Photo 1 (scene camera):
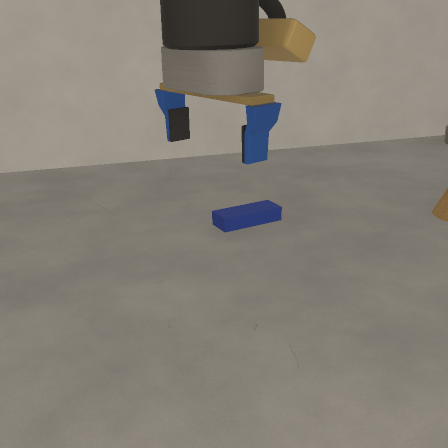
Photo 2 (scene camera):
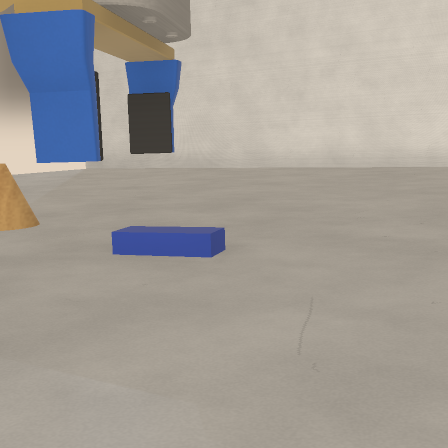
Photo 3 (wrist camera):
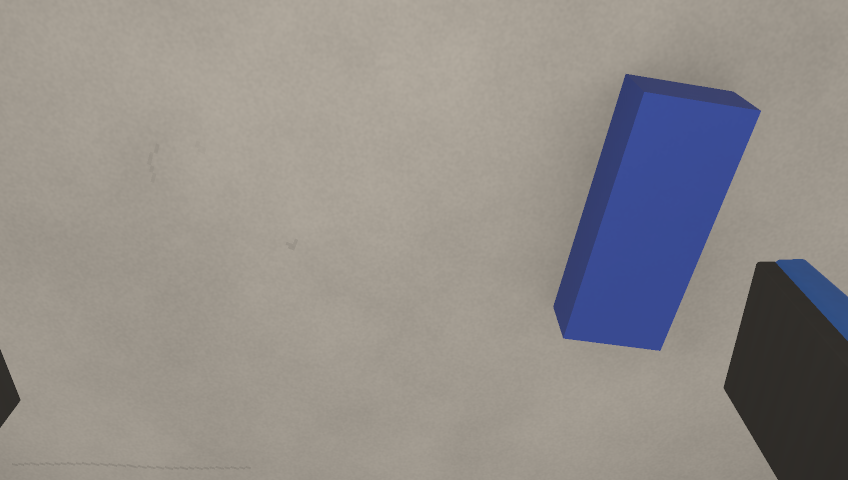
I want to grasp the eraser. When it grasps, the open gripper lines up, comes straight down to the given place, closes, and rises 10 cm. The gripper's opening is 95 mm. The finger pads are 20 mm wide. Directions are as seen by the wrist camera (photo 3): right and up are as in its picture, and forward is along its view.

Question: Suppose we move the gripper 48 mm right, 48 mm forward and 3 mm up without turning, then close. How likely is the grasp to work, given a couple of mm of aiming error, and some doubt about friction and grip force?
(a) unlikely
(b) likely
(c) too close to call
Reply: b

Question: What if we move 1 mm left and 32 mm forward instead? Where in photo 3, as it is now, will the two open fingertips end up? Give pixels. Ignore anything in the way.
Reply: (106, 312) and (645, 303)
